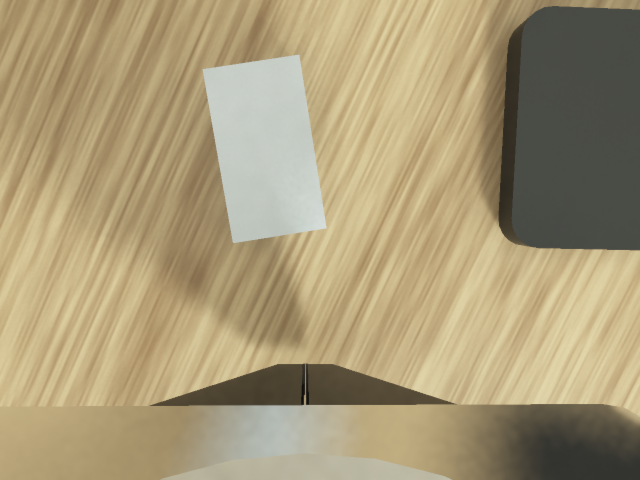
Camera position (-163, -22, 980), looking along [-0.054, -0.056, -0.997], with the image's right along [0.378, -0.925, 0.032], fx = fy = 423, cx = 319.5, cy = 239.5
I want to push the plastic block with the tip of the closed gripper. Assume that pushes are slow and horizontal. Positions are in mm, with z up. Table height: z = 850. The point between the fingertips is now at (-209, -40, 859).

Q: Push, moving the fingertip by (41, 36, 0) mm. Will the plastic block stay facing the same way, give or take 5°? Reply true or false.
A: false

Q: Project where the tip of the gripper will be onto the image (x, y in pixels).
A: (242, 202)

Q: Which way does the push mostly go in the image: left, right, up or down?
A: up

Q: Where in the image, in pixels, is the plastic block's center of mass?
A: (267, 153)

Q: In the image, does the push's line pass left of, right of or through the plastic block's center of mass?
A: Left of it
